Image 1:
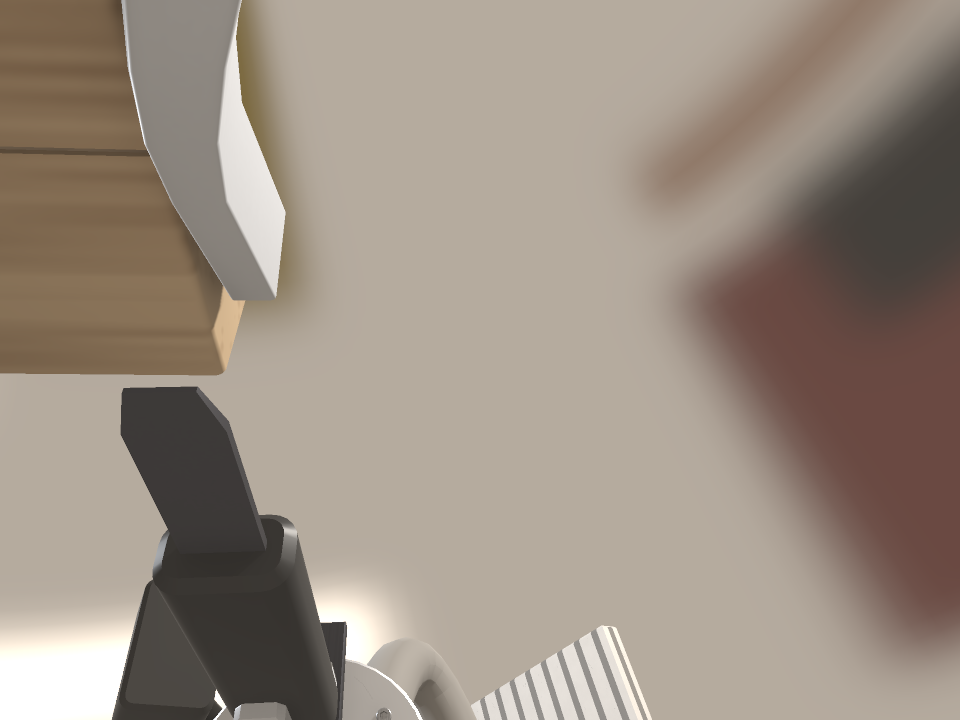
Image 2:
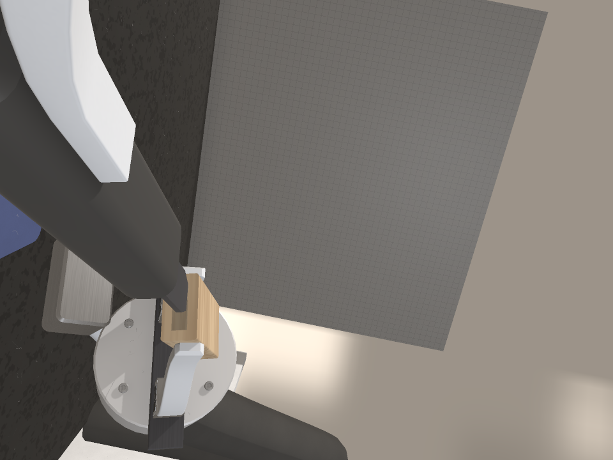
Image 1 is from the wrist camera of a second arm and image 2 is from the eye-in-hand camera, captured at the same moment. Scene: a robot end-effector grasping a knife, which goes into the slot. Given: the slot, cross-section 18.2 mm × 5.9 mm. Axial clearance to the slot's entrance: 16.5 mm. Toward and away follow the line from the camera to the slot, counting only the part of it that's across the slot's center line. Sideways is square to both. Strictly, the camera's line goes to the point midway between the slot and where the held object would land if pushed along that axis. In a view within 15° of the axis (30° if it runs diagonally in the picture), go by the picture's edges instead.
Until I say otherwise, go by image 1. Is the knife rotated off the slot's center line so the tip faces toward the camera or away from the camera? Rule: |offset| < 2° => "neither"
neither

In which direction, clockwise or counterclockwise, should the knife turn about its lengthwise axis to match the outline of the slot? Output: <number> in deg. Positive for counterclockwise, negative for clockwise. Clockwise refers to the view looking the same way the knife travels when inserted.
2

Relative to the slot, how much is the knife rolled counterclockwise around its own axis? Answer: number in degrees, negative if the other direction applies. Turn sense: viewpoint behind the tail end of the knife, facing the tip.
-2

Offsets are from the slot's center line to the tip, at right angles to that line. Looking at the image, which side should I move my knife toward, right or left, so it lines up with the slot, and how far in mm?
Left, 1.8 mm

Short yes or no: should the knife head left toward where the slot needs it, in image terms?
Yes

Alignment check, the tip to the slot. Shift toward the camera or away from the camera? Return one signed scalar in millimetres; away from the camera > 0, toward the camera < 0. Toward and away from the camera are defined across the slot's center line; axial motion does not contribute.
-5.7

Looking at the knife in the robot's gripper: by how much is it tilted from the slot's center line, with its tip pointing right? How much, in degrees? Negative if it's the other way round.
0

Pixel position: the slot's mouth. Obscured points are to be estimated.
(117, 329)

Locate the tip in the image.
(159, 389)

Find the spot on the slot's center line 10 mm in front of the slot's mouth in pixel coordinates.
(143, 390)

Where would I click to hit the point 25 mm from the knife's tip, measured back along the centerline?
(202, 495)

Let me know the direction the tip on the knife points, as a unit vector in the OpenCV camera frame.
[0.04, -0.68, -0.73]

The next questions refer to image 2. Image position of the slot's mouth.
(180, 306)

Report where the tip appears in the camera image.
(185, 297)

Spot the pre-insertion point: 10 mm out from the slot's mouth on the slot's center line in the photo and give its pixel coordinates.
(173, 299)

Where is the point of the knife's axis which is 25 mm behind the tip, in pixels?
(168, 275)

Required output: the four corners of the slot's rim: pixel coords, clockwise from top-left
(173, 283), (188, 282), (187, 329), (171, 330)

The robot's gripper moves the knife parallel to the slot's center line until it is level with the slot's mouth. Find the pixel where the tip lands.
(195, 308)

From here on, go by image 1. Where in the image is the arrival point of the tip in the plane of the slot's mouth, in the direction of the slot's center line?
(122, 294)

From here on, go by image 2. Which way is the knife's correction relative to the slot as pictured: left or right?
Left

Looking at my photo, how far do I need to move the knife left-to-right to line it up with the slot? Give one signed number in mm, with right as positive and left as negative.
-5.9 mm
